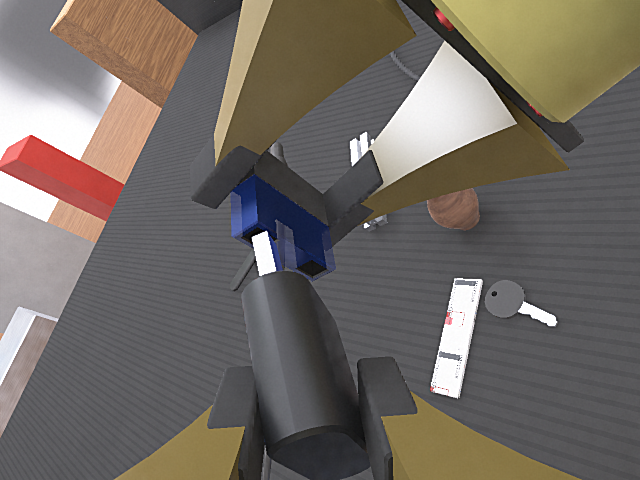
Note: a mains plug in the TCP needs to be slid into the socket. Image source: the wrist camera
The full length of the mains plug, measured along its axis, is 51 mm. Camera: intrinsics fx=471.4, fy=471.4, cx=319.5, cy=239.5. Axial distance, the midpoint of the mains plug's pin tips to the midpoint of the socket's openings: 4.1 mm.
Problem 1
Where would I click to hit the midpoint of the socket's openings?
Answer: [287, 255]
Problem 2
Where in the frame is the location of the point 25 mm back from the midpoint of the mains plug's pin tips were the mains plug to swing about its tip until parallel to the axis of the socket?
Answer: [288, 350]
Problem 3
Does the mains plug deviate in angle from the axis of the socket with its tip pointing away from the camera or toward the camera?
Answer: away
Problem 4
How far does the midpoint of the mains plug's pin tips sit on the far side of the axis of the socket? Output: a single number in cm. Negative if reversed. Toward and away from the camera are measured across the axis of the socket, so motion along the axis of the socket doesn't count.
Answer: -0.26
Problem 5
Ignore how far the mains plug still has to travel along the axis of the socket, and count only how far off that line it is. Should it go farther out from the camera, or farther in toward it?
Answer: Farther out from the camera, 2.6 mm.
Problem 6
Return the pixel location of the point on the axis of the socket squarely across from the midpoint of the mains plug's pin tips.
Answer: [289, 267]
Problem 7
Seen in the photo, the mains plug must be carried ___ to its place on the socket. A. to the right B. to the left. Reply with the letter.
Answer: A
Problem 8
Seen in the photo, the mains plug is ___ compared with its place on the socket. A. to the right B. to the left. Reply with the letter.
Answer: B
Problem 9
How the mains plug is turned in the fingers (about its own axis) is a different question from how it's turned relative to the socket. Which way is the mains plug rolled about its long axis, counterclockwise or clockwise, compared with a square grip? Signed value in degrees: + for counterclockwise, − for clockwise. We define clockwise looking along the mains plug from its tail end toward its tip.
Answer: +18
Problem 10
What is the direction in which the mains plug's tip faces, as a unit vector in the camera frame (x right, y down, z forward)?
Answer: [-0.24, -0.74, 0.63]
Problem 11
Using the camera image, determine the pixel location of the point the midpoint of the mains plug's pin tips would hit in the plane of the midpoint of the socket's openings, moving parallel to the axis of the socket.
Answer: [279, 250]
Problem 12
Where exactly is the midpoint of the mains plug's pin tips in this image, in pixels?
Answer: [280, 263]
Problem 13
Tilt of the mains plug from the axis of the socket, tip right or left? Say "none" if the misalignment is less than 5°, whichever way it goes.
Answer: left
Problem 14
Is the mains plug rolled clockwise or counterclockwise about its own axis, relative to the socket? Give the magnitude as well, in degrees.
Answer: clockwise, 20°
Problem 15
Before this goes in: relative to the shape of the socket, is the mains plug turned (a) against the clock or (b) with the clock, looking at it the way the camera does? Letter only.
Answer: b
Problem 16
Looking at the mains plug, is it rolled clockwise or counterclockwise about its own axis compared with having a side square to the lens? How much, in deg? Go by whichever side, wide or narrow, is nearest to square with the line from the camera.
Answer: counterclockwise, 14°
